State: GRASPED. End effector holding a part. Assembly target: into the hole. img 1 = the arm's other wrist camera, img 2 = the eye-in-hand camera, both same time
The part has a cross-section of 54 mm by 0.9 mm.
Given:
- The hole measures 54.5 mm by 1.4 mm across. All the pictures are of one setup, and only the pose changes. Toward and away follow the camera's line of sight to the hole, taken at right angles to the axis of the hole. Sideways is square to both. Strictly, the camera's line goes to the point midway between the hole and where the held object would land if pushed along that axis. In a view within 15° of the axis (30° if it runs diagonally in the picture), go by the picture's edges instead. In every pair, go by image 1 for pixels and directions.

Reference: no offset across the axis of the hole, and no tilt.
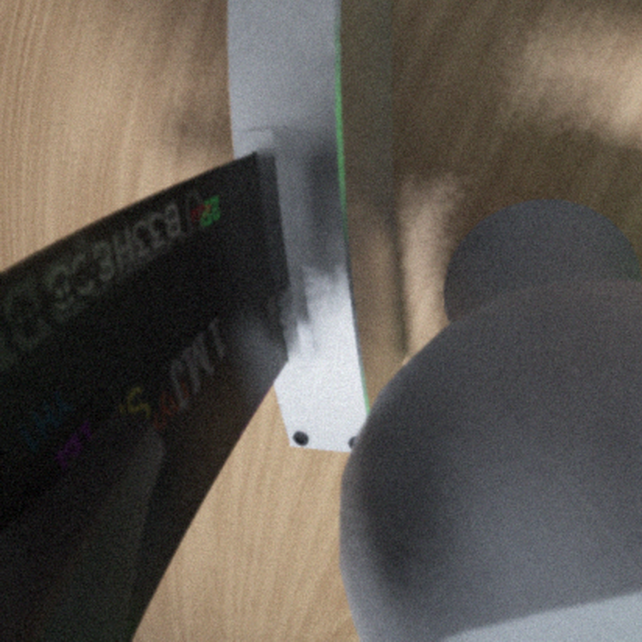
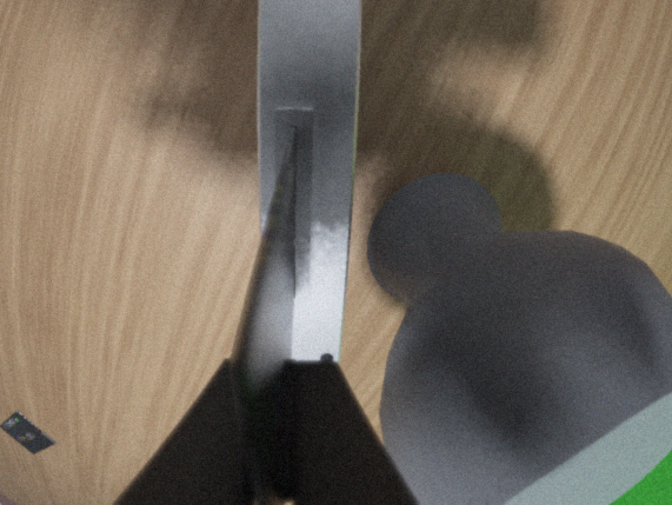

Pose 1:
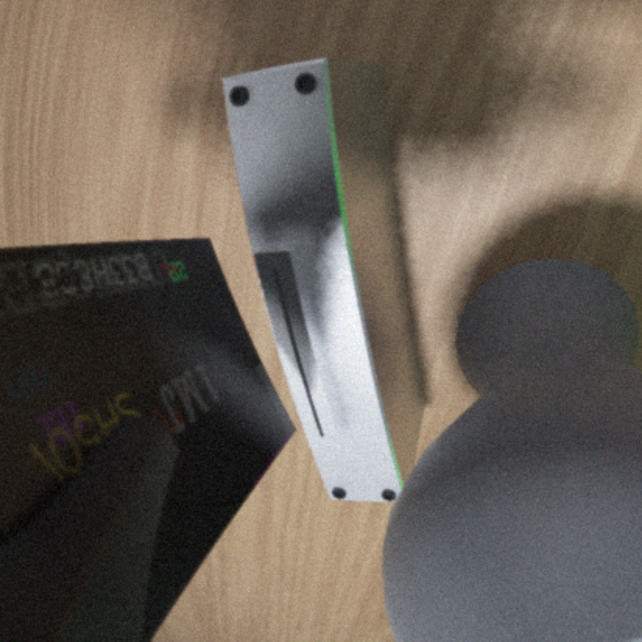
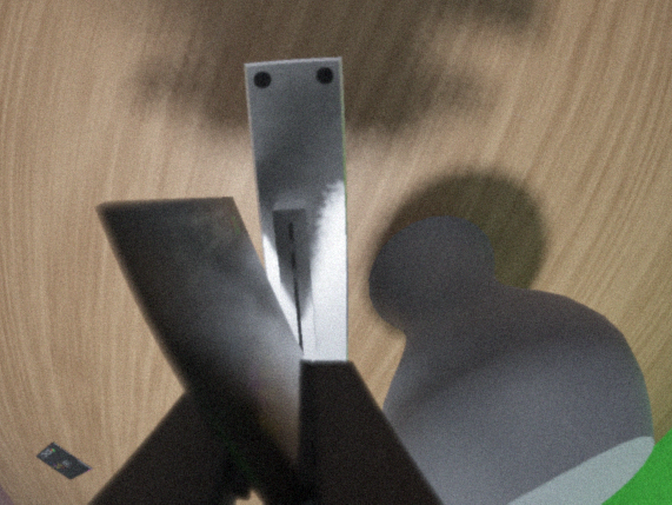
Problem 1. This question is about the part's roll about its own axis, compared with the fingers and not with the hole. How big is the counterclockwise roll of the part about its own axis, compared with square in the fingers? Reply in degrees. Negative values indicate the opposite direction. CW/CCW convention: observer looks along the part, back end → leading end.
24

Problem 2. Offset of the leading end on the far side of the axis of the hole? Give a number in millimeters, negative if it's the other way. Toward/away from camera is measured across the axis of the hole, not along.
-3.2

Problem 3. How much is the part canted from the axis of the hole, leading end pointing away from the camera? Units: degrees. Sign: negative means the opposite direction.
17
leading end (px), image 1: (249, 336)
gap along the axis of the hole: 8.0 mm

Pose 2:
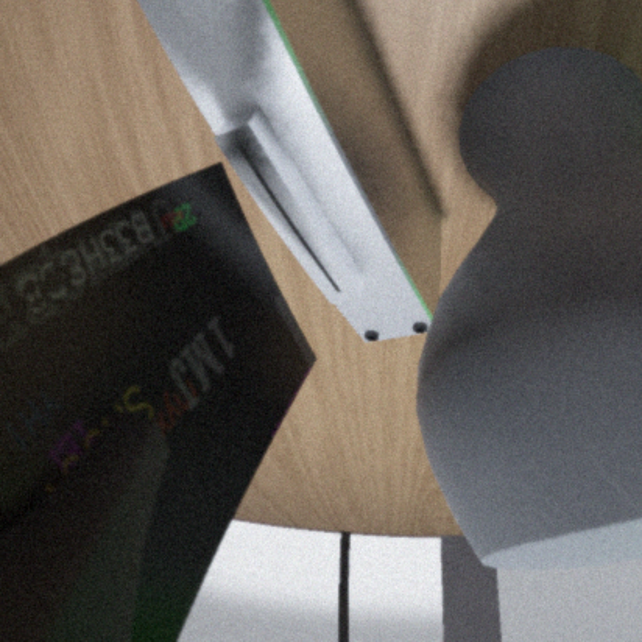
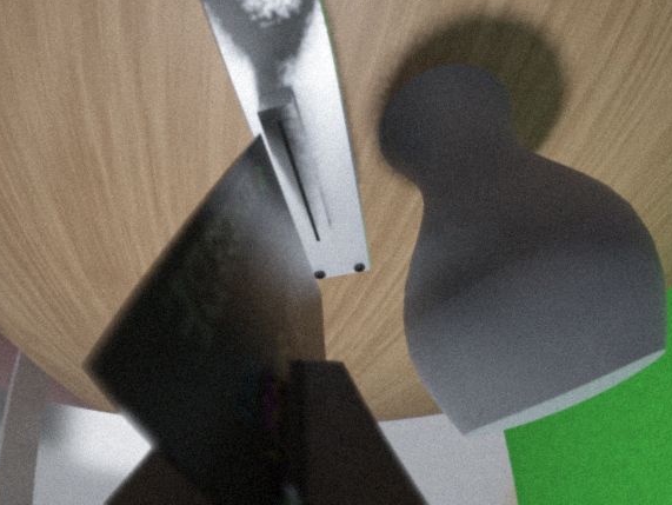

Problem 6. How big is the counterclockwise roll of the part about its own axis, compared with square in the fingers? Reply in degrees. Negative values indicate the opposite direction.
20

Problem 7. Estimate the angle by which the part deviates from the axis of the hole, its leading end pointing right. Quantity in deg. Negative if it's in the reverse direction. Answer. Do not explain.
16

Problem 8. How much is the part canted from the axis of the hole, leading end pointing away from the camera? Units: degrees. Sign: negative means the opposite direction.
22
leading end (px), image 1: (267, 265)
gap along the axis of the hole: 13.5 mm

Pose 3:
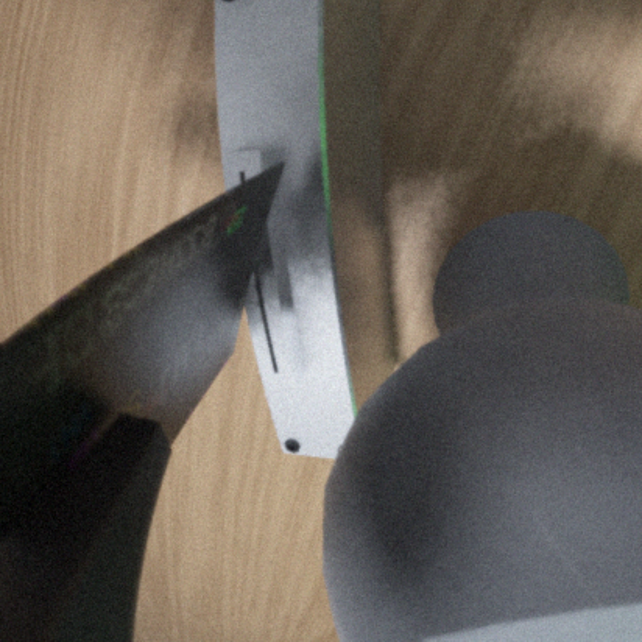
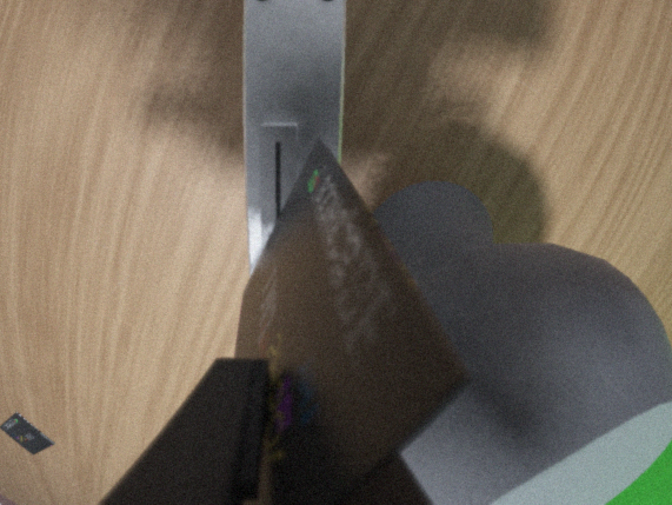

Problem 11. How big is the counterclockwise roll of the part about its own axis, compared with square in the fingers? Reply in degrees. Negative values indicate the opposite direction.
-25

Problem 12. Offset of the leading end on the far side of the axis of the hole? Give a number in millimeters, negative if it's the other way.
-2.8

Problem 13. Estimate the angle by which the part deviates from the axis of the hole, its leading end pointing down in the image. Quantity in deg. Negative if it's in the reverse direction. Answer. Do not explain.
-2

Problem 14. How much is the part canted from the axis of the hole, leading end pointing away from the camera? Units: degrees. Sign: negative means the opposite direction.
3
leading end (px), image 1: (252, 265)
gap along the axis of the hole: 1.2 mm

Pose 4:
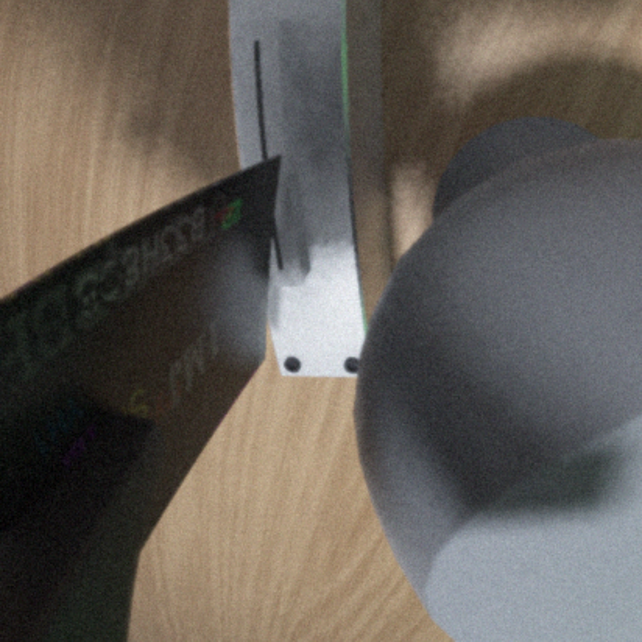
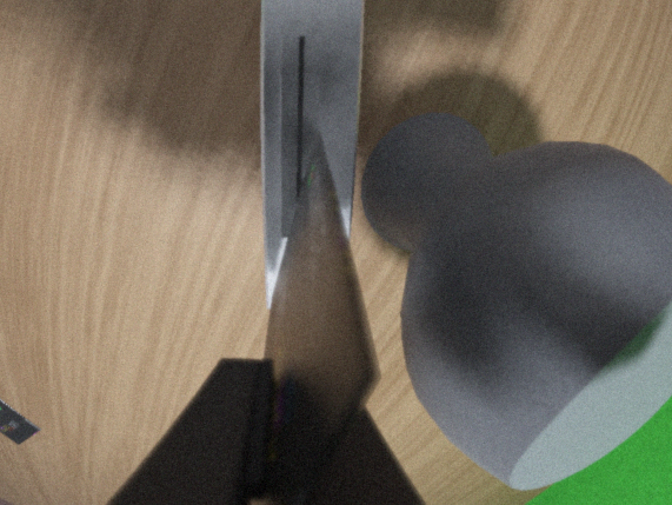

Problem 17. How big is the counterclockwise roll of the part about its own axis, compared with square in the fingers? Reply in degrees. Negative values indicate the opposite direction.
-14

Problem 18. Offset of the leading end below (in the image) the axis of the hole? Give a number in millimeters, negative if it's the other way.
24.4

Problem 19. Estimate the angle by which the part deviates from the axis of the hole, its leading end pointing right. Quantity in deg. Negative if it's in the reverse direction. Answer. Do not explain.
5

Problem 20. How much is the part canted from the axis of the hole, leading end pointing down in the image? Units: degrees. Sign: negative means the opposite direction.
3
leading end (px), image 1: (268, 265)
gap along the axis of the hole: 3.2 mm
